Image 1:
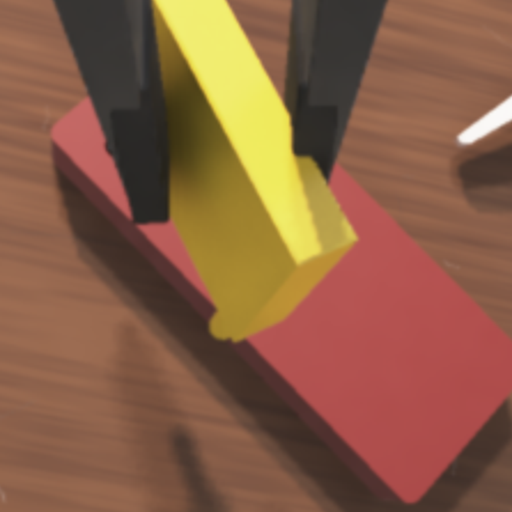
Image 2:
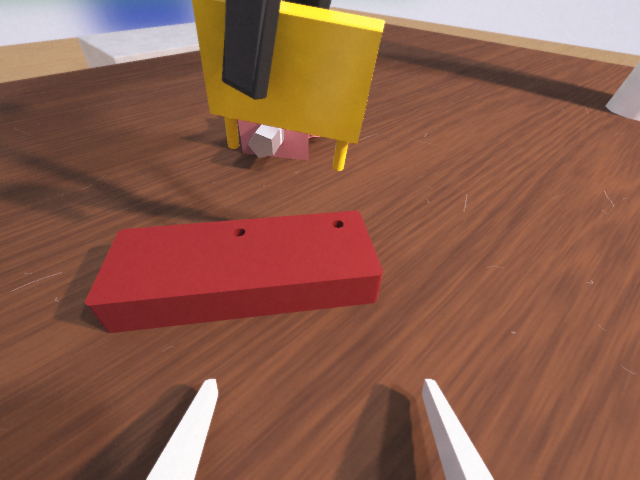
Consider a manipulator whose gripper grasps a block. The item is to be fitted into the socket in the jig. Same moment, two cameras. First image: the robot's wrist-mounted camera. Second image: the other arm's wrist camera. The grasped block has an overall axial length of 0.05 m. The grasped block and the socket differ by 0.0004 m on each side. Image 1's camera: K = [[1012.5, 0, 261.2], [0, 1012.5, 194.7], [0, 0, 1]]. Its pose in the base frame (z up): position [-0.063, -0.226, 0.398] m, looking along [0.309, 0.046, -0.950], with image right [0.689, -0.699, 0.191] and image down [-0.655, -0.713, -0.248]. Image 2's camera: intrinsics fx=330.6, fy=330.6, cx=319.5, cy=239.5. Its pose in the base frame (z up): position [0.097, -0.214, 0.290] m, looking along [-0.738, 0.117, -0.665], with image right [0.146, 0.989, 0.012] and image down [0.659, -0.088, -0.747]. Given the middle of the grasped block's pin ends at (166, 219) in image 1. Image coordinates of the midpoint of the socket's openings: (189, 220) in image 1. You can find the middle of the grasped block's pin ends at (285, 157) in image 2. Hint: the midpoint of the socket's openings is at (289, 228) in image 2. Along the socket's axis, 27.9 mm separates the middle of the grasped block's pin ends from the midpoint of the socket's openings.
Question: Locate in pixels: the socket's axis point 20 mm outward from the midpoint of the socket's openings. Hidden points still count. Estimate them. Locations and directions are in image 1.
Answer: (203, 195)
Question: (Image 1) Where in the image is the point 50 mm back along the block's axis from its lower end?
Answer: (230, 73)
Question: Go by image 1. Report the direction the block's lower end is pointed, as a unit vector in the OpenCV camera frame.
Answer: [-0.25, 0.40, 0.88]
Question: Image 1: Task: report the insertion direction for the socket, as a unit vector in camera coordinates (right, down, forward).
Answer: [-0.19, 0.25, 0.95]
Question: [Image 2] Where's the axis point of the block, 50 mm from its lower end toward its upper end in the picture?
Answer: (289, 8)
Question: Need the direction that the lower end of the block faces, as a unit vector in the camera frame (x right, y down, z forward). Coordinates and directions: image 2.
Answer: [-0.10, 0.64, 0.76]
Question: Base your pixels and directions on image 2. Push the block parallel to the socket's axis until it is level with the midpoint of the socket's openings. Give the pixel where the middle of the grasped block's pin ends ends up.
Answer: (288, 214)
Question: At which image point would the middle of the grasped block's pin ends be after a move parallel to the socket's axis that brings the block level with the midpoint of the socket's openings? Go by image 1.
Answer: (152, 251)
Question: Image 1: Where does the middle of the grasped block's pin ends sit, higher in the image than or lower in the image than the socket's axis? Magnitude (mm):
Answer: Lower, 6.6 mm
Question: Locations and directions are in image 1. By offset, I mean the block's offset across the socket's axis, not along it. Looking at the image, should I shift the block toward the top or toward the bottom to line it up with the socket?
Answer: Shift it toward the top of the image.
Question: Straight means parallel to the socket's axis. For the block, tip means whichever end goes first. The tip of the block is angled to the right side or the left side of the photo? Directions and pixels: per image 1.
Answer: It is angled to the left side.
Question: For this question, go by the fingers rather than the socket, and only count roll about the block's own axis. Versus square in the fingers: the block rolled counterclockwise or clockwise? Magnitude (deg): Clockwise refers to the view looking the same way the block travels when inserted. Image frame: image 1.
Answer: Counterclockwise, 26.2 degrees
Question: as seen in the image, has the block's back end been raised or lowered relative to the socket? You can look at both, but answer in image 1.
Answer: it's been raised.
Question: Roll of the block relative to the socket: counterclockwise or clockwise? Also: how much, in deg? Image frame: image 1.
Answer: Clockwise, 19.3 degrees
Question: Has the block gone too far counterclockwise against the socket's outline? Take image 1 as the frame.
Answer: No
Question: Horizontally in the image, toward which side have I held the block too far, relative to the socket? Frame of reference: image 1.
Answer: The left.
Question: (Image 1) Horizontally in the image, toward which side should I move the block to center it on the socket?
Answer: The right.
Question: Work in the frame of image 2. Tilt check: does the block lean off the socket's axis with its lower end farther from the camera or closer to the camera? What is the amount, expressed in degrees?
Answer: Farther, 8.9 degrees
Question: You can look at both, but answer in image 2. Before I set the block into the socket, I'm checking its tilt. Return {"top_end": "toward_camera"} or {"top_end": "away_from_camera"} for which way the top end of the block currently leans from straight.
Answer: {"top_end": "toward_camera"}
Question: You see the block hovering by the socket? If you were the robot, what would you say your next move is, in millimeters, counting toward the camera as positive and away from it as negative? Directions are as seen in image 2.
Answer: +9.9 mm
